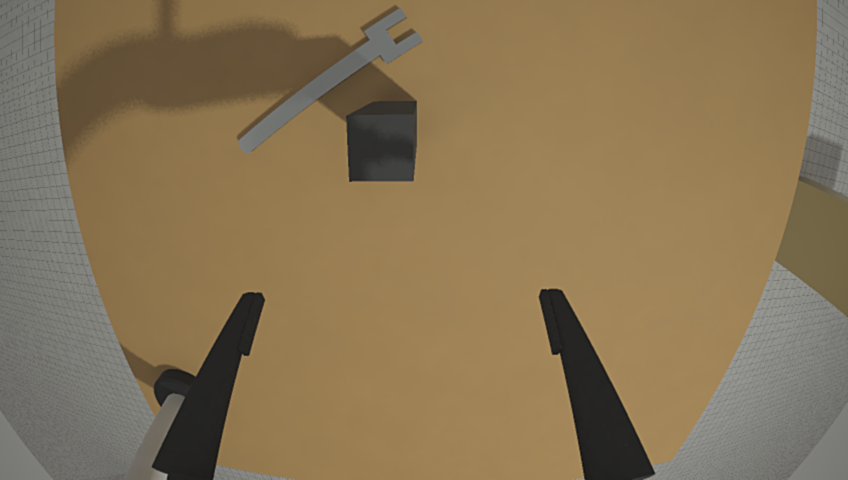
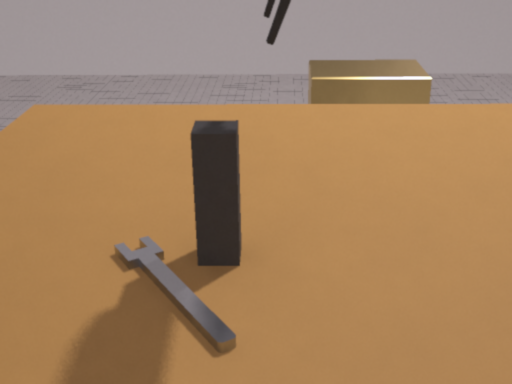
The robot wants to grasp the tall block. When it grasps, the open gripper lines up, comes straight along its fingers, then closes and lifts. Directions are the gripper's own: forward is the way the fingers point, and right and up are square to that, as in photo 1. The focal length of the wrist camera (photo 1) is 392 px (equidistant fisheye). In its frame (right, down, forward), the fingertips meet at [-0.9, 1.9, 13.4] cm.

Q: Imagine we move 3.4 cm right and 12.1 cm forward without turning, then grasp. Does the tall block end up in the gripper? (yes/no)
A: no

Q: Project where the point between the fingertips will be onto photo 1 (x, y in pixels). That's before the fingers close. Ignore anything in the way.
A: [465, 128]
